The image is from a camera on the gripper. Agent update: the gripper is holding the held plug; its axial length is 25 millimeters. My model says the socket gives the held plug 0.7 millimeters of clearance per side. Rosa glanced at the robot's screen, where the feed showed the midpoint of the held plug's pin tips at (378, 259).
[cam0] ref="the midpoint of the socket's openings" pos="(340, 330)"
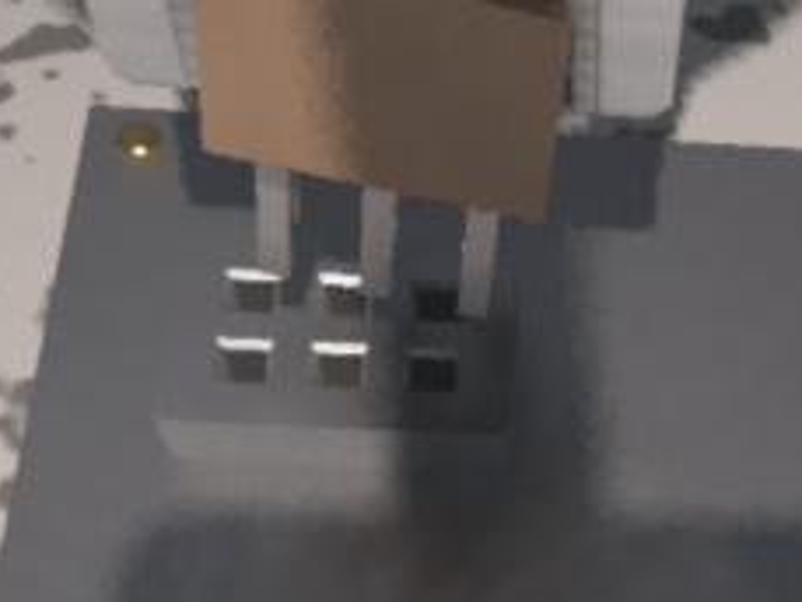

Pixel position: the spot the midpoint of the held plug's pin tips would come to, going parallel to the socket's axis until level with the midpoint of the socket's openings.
(386, 308)
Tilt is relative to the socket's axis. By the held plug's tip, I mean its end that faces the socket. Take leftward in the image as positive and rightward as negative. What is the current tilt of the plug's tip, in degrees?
11°
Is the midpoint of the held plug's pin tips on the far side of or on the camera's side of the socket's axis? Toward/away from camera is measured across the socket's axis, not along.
far side
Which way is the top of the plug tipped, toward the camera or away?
away
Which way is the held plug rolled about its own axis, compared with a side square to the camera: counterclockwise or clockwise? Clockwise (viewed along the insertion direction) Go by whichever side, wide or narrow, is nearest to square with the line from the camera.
clockwise
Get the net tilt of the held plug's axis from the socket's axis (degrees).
13°
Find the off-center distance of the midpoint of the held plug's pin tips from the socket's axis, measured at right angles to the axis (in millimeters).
4.7 mm
